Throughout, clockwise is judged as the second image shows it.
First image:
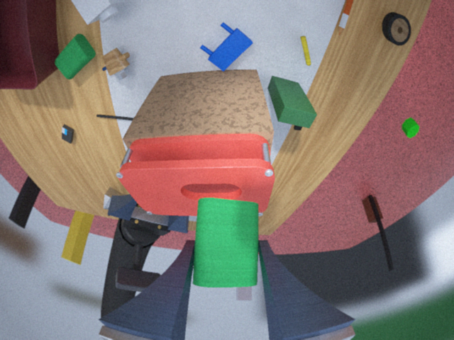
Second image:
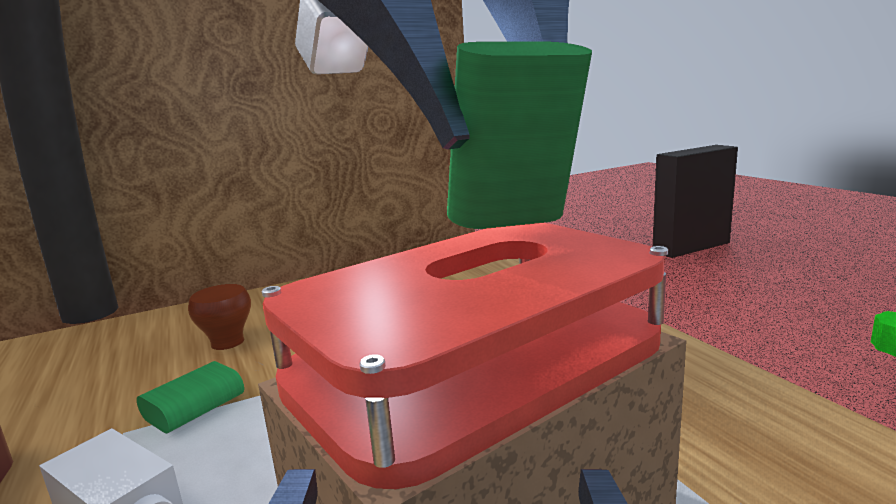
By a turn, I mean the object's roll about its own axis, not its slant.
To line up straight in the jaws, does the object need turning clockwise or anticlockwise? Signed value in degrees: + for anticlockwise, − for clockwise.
16
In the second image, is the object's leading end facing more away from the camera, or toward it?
Away
